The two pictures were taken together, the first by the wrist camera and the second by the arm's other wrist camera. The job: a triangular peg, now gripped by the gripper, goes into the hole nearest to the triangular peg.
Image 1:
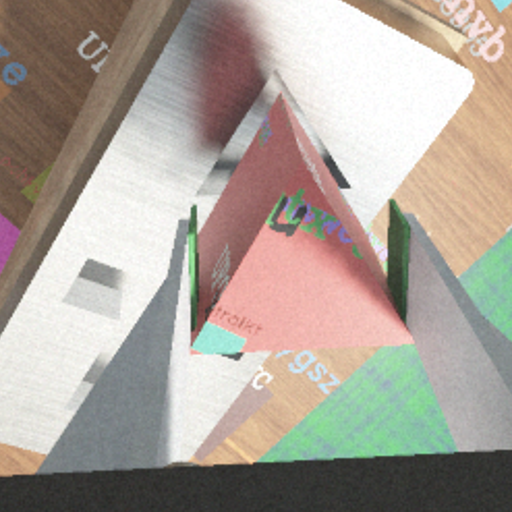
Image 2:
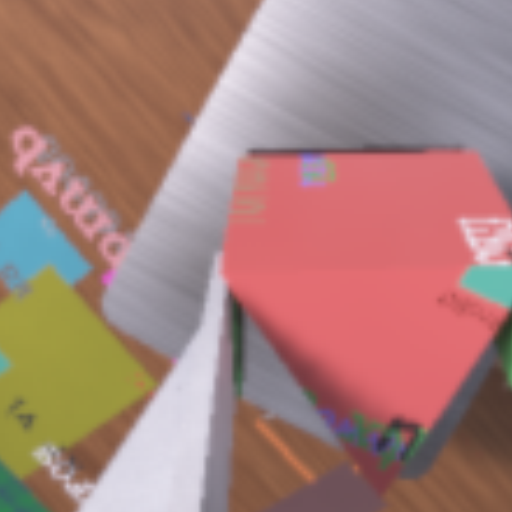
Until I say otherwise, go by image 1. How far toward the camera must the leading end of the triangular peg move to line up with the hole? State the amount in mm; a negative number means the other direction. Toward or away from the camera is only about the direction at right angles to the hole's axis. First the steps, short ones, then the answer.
Leading end at [281, 188], hole at [274, 153]
Gap along the axis ≈ 16.2 mm
Pushed straight in, it lands at [274, 153]
Its miss has a component of 0.0 px toward the camera
Scale that way ≈ 3.17 px/mm
Offset = 0.0 / 3.17 = 0.0 mm
So: 0.0

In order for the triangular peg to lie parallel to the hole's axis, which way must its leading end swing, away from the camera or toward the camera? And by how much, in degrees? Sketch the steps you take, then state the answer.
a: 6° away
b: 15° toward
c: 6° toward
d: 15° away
Leading end at [281, 188]
50 mm back along its center line: [300, 281]
If it were straight, that would be at [309, 337]
The difference has a component of 50.1 px toward the camera
At about 3.9 px/mm, that's 50.1 / 3.9 = 12.8 mm
Its rear end leans asin(12.8 / 50) = 15° that way, so its leading end points away from the camera
So: b

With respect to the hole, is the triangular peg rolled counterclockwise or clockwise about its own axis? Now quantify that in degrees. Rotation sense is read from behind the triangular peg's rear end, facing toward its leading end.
0°
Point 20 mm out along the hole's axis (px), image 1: [282, 197]
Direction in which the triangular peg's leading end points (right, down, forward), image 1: [-0.09, -0.25, 0.96]
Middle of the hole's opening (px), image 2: [357, 210]
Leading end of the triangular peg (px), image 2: [358, 218]
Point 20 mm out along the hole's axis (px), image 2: [359, 220]
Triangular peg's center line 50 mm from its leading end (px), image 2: [379, 341]
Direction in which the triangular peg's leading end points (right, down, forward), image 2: [-0.07, -0.24, 0.97]
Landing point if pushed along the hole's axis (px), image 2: [357, 210]
